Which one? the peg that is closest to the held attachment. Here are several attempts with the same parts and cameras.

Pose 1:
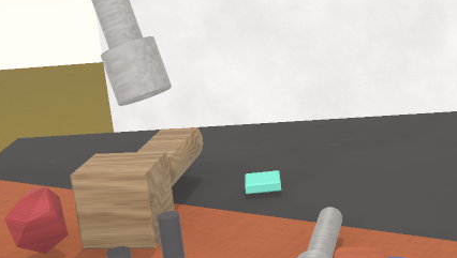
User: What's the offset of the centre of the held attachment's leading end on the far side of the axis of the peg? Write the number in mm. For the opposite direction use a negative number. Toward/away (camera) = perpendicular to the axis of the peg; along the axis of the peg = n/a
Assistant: +4.1

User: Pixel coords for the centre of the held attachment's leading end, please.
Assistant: x=145, y=96

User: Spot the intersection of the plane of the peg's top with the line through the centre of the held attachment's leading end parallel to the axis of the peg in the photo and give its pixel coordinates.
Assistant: x=161, y=210

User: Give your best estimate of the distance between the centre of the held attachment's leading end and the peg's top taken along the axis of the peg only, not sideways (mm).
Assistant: 31.9 mm

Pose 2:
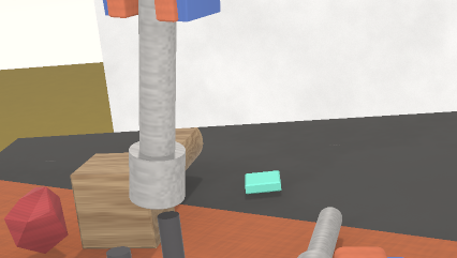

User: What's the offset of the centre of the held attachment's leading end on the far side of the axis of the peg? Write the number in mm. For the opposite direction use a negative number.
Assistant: +2.1

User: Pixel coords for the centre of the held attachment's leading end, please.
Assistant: x=157, y=197

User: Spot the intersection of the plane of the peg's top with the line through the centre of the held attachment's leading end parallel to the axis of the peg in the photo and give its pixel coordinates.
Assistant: x=159, y=213

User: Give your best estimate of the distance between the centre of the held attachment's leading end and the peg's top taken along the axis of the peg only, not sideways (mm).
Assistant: 4.7 mm

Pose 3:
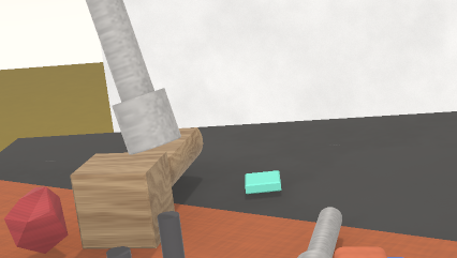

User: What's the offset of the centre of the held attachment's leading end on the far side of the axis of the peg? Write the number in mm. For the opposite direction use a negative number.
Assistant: +5.8

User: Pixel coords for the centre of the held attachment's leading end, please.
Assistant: x=155, y=146

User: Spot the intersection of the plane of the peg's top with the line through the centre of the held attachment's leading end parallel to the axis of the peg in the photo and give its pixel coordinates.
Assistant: x=164, y=208

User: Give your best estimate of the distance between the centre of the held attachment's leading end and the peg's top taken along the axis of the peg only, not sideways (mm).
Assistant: 17.8 mm

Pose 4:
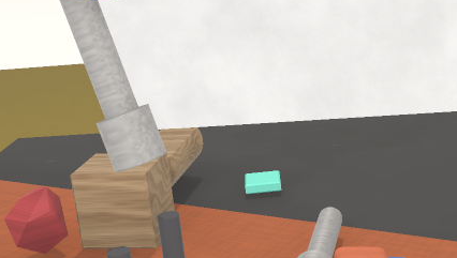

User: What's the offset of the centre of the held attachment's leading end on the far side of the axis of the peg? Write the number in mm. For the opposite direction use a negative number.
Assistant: +5.3

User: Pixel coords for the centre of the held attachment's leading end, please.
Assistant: x=141, y=162

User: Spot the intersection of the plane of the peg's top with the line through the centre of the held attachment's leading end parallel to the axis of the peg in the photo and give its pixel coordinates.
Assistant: x=148, y=211

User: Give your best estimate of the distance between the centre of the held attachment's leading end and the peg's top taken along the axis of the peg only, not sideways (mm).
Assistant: 14.0 mm
